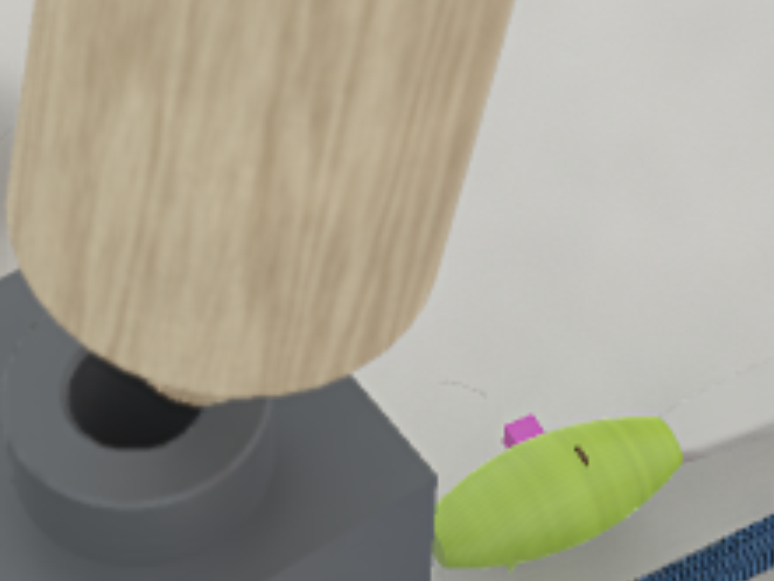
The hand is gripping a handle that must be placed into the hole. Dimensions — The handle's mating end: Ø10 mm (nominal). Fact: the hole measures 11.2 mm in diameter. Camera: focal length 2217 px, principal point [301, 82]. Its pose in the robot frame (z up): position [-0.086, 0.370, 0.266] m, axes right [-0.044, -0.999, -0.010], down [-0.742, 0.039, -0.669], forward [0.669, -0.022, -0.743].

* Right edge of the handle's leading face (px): [256, 353]
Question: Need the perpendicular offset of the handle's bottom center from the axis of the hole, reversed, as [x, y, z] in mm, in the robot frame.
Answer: [1.2, 5.1, 0.0]
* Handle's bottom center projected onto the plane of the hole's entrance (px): [200, 397]
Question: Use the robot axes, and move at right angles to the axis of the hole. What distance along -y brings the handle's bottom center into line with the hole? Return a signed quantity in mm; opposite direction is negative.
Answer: -5
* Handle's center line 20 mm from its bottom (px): [229, 196]
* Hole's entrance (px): [136, 387]
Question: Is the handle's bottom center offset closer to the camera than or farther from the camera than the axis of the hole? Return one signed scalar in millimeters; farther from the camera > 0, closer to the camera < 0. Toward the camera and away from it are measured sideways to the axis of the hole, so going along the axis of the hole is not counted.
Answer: -2
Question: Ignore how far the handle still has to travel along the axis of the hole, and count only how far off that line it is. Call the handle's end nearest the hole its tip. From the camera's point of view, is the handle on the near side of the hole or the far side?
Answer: The near side.
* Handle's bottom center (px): [196, 354]
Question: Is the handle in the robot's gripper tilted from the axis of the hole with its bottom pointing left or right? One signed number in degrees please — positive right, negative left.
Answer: -9
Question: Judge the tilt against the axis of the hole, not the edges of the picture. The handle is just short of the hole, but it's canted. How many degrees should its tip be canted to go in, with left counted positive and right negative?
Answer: -9°
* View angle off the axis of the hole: 34°
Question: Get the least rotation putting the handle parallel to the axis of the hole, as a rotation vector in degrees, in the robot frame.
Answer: [-9, 1, 0]
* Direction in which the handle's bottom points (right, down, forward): [-0.15, 0.66, 0.74]
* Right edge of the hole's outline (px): [205, 380]
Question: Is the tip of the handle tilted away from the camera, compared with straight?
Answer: Yes
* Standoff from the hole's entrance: 6 mm
